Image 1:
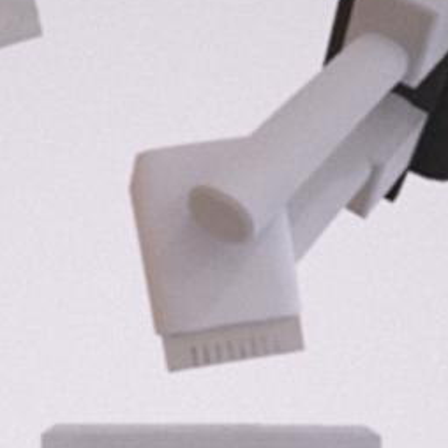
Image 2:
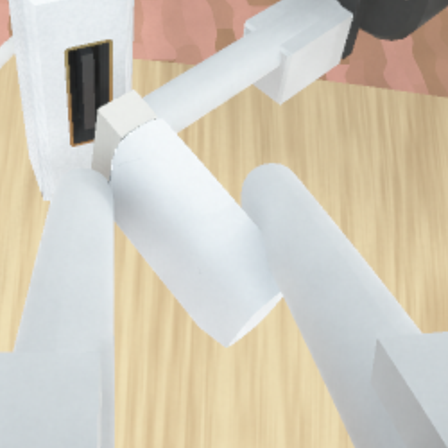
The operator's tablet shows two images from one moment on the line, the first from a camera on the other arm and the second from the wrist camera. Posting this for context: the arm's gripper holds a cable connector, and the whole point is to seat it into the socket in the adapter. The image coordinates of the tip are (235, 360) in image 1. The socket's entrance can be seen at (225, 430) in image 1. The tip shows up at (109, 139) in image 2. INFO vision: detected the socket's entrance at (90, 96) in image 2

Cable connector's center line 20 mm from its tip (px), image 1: (217, 256)
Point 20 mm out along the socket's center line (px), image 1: (223, 326)
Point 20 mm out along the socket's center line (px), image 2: (122, 172)
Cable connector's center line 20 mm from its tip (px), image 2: (178, 222)
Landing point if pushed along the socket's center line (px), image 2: (87, 89)
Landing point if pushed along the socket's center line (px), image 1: (236, 430)

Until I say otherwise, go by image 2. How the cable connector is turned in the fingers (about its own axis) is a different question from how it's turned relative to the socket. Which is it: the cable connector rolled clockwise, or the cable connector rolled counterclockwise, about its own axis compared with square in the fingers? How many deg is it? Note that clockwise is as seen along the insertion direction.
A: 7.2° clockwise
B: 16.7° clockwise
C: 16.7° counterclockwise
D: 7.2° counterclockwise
A

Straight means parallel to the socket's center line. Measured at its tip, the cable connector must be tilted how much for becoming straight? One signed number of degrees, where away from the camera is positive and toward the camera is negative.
+15.0°

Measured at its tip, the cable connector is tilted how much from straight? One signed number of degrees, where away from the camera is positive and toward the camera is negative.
-15.0°

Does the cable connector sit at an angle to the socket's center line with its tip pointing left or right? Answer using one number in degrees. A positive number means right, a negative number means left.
-15.6

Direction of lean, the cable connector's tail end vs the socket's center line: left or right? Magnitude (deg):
15.6° right

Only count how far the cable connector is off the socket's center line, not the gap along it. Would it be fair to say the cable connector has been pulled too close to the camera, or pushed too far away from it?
pulled

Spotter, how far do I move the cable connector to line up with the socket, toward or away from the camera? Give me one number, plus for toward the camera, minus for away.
-2 mm

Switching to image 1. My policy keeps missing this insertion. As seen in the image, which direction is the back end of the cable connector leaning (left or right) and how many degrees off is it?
Left, 7.9 degrees

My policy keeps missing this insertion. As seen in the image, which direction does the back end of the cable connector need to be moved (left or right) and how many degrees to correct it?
Right, 7.9 degrees
